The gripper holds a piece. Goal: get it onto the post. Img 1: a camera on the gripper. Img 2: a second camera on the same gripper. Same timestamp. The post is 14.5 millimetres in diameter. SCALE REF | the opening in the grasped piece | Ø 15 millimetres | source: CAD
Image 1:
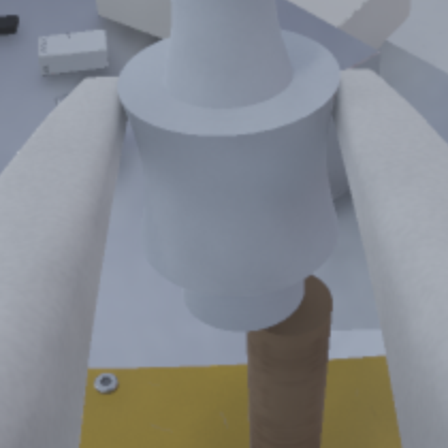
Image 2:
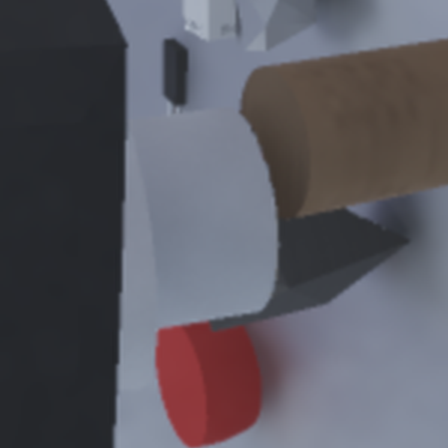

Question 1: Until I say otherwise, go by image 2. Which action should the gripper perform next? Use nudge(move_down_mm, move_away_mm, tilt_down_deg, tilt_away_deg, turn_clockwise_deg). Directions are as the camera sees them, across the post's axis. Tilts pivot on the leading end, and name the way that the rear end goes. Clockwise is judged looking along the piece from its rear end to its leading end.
nudge(-5.6, -5.0, 2, -6, 0)
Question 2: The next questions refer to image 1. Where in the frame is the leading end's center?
(243, 289)
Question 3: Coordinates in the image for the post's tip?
(289, 301)
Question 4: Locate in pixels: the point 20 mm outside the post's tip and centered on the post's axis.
(290, 216)
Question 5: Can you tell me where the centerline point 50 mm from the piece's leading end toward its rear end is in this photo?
(224, 12)
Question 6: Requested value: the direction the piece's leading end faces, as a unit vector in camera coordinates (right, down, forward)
[0.06, 0.87, 0.50]
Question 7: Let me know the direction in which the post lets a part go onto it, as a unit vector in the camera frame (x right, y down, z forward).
[0.03, 0.81, 0.59]
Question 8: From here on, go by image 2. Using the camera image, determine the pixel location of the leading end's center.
(242, 209)
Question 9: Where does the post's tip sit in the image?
(273, 142)
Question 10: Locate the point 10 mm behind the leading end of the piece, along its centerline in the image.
(144, 224)
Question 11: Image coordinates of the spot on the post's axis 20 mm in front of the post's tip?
(74, 178)
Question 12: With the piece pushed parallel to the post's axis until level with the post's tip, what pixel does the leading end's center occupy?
(262, 205)
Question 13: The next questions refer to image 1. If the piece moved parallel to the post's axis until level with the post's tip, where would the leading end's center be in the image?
(243, 297)
